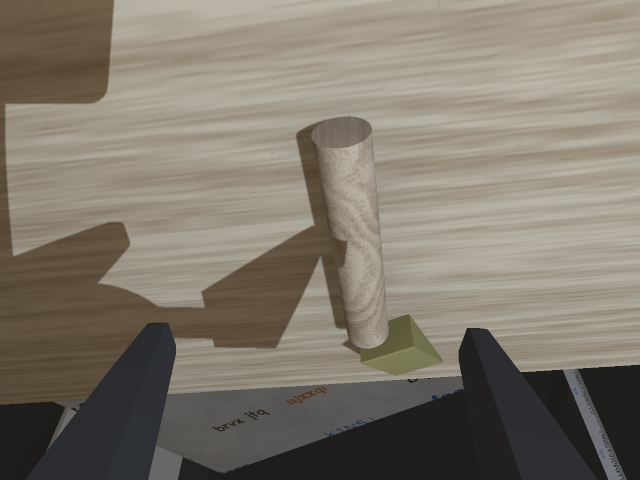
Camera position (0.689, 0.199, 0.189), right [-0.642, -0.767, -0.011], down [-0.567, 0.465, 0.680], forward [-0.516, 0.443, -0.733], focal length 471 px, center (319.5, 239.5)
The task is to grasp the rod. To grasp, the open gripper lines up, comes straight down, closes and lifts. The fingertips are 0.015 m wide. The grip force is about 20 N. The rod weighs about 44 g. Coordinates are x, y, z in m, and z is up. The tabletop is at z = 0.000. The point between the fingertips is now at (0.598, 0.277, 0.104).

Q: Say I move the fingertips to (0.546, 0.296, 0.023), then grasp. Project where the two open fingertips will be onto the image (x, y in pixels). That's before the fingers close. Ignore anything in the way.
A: (268, 264) and (443, 267)

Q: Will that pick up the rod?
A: No
